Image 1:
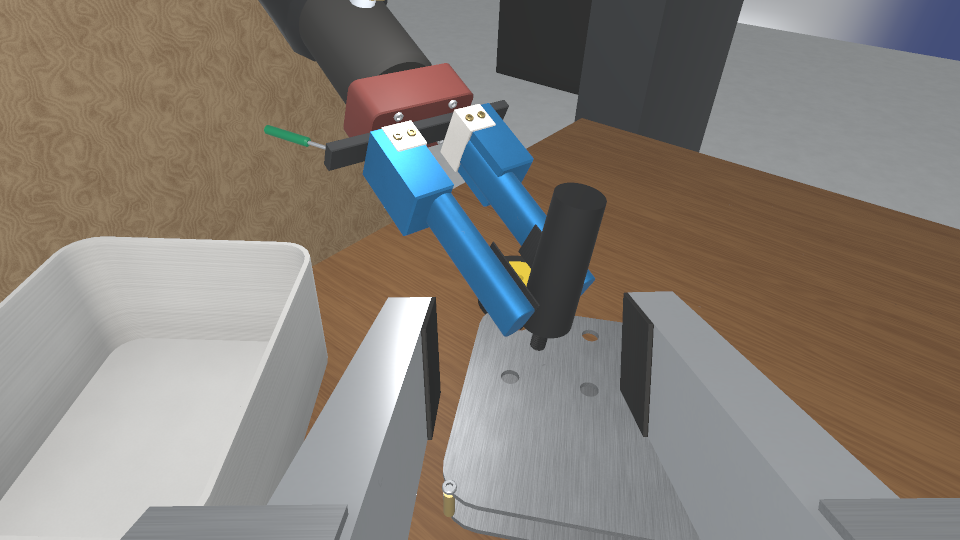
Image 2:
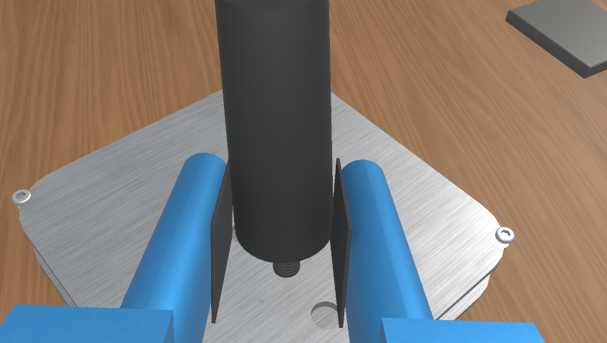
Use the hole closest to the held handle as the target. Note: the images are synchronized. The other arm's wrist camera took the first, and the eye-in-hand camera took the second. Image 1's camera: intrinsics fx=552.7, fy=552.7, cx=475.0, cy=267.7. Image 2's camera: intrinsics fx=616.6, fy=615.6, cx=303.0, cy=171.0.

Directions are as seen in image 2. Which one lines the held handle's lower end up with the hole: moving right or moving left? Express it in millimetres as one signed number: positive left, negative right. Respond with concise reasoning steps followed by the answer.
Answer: Tip at x=286, y=267, hole at x=326, y=315
Gap along the axis ≈ 18.6 mm
Pushed straight in, it lands at x=284, y=301
Its miss has a component of 42.9 px left
Scale that way ≈ 3.26 px/mm
Offset = 42.9 / 3.26 = 13.2 mm
Answer: -13.2
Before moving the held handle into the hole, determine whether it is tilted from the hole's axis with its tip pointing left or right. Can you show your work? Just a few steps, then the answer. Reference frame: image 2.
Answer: Tip at x=286, y=267
50 mm back along its center line: x=279, y=132
If it were straight, that would be at x=293, y=144
The difference has a component of 16.3 px left
At about 4.35 px/mm, that's 16.3 / 4.35 = 3.7 mm
Its upper end leans asin(3.7 / 50) = 4° that way, so its tip points right
Answer: right
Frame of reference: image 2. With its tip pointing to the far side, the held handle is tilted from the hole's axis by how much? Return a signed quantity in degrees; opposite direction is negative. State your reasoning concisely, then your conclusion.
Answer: If it were straight, the held handle would be seen about 34° from end-on
It's seen about 38° from end-on
Its upper end leans 38 - 34 = 4° to the far side, so its tip points to the near side
Answer: -4
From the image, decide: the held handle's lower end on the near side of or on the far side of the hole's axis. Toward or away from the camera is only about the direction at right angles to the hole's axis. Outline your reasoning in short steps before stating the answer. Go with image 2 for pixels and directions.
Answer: Image 2: tip at x=286, y=267, hole at x=326, y=315
Image 1: tip at x=537, y=345, hole at x=510, y=376
Let g be the gap along the axis, d the offset away from image 2's camera, and s the offset to the right in image 2
s ≈ -13.2 mm
In image 2 it looks 11.3 mm out along the axis: 0.5 g + 0.86 d + 0.06 s = 11.3
In image 1 it looks 17.0 mm out along the axis: 0.68 g - 0.56 d - 0.47 s = 17.0
Solving: g = 18.6 mm, d = 3.3 mm
Answer: far side
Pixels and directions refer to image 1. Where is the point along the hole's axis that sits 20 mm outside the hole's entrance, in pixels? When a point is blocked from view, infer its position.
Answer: x=512, y=349
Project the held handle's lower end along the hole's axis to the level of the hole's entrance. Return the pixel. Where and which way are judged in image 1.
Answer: x=534, y=371
